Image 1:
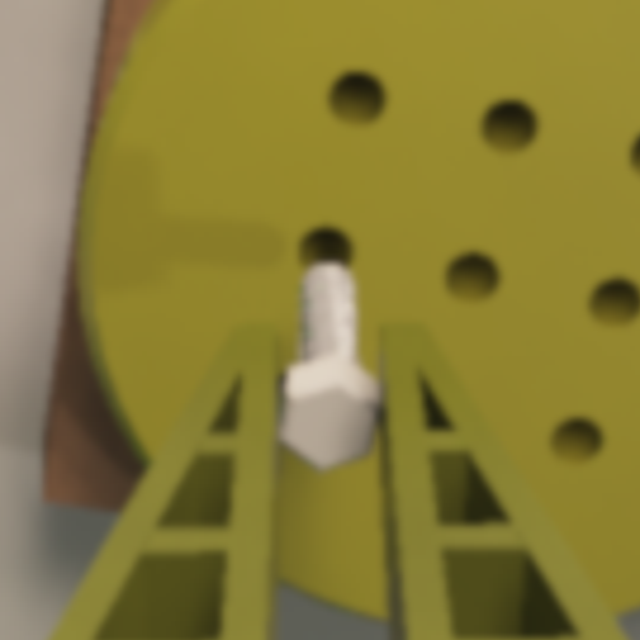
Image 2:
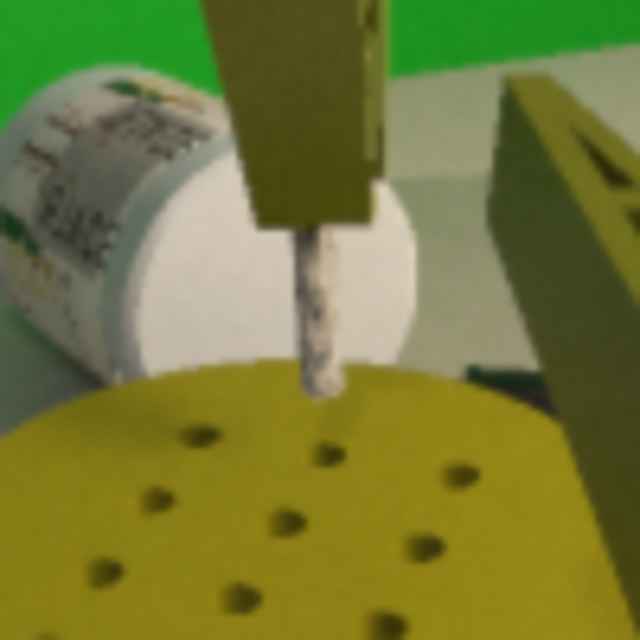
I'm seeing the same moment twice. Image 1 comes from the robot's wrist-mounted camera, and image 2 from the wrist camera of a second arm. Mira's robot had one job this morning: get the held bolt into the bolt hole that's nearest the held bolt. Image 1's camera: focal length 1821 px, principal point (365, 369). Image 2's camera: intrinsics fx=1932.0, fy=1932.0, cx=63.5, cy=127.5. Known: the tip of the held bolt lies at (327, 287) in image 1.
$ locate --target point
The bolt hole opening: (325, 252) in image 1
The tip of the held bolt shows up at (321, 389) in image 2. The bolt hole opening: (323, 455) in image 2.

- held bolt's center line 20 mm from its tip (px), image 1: (328, 363)
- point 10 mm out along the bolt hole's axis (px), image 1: (326, 285)
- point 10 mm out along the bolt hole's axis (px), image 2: (319, 395)
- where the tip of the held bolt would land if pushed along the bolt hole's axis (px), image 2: (325, 456)
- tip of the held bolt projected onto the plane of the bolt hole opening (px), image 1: (326, 249)

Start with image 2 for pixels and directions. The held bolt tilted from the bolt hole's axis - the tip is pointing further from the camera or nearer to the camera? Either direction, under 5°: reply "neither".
neither

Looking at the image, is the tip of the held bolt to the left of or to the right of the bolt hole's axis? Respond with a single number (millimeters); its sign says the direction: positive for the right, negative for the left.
0.3
